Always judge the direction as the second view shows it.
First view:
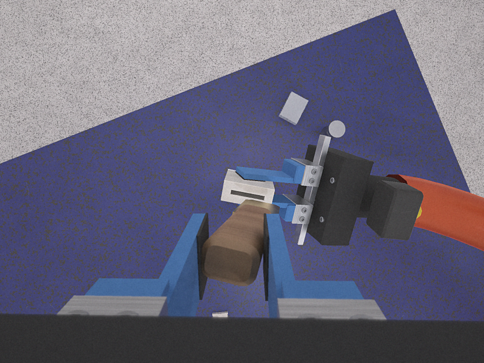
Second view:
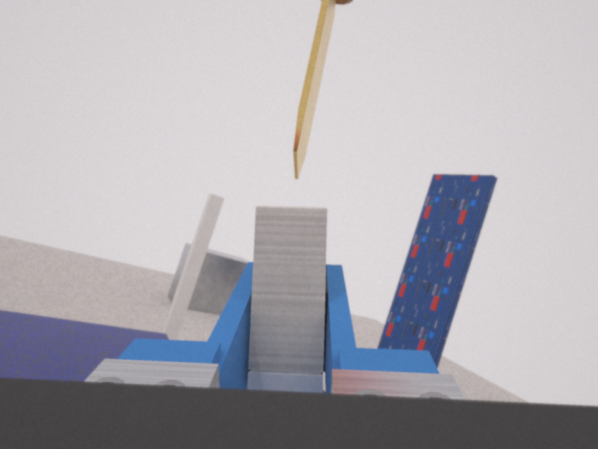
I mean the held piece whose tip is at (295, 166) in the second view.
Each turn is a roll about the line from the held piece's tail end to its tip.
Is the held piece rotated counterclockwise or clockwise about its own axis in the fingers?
Counterclockwise
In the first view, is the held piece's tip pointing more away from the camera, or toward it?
Away
